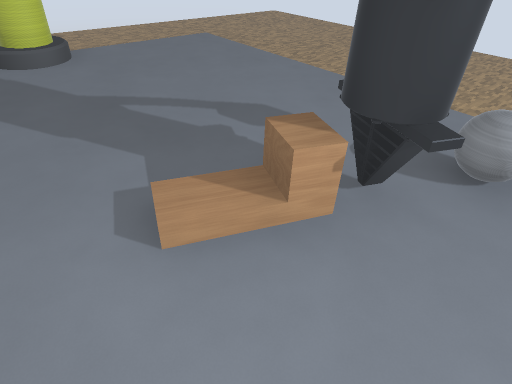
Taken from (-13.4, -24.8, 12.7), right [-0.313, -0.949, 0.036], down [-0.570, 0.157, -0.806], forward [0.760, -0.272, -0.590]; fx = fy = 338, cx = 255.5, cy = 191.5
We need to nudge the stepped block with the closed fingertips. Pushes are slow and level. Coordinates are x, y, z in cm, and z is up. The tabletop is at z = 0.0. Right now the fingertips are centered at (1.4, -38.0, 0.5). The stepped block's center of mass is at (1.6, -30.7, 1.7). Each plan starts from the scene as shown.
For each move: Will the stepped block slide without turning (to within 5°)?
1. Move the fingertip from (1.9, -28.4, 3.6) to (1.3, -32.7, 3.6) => Yes
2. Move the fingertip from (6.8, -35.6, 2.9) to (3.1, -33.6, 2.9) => No
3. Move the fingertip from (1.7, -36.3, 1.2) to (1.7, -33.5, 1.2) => Yes
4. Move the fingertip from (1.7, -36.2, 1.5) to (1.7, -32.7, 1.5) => Yes
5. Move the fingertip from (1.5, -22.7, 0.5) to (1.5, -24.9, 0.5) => Yes
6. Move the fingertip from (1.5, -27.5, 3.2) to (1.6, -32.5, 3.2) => Yes
